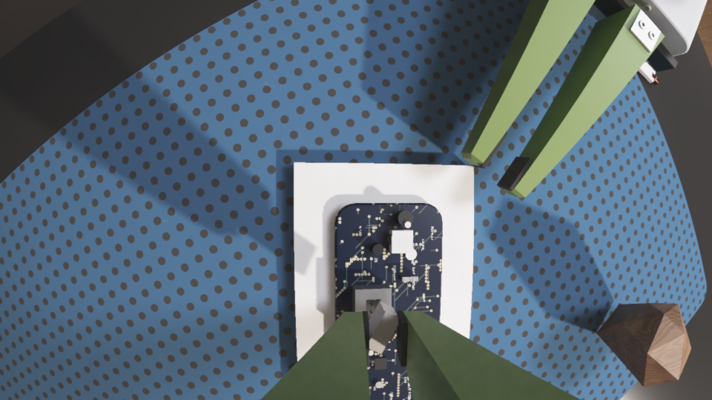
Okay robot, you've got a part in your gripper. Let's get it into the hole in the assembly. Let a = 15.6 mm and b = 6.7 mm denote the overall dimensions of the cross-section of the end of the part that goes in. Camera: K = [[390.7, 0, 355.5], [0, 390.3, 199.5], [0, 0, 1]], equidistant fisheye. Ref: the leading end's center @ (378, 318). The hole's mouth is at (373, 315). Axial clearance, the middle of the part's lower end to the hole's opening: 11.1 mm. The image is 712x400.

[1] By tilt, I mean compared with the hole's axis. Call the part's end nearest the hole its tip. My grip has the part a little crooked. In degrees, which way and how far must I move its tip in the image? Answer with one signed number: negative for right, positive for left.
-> 5°

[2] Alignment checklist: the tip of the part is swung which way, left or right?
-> right

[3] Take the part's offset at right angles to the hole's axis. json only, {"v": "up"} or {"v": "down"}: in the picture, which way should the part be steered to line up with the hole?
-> {"v": "down"}

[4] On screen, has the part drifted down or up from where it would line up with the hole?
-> Up

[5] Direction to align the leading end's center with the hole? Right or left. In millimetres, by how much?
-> left, 0.1 mm

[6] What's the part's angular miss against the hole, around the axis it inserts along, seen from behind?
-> 27 degrees clockwise

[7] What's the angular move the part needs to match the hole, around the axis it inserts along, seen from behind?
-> 27 degrees counterclockwise

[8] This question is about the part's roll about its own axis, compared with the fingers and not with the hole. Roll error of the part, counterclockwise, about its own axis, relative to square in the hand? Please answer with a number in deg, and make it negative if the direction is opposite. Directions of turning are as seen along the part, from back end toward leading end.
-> -27

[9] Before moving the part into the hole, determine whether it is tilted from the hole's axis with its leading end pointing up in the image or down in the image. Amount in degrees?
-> 0°

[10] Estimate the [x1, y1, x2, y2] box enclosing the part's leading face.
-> [363, 300, 392, 336]

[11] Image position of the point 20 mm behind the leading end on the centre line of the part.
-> (383, 333)

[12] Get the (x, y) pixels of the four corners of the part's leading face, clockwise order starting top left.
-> (379, 300), (392, 306), (376, 336), (363, 330)

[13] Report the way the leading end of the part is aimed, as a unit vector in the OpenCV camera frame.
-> [-0.06, 0.00, 1.00]

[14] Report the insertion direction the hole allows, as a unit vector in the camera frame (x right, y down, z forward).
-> [-0.14, 0.00, 0.99]

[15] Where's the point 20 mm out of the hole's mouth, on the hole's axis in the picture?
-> (381, 328)

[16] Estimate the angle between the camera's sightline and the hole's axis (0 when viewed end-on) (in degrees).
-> 20°

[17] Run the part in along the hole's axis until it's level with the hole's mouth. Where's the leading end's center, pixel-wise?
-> (373, 311)

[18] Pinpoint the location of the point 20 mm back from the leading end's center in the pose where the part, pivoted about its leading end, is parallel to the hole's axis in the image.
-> (387, 332)
